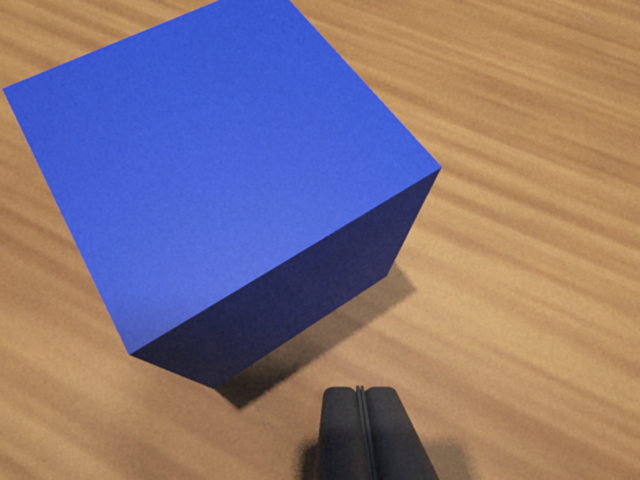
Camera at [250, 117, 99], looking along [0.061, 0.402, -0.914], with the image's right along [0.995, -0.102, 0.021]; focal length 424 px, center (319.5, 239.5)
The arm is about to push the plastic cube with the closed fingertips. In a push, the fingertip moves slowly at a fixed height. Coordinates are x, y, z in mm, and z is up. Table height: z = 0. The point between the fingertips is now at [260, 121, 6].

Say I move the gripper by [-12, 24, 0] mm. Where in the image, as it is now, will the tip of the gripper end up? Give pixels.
[290, 295]

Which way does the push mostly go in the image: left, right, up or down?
up

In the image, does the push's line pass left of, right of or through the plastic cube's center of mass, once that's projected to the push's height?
Through it

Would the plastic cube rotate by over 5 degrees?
No

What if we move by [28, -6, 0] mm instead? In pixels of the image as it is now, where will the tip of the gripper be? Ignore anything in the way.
[497, 416]

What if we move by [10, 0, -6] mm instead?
[399, 396]
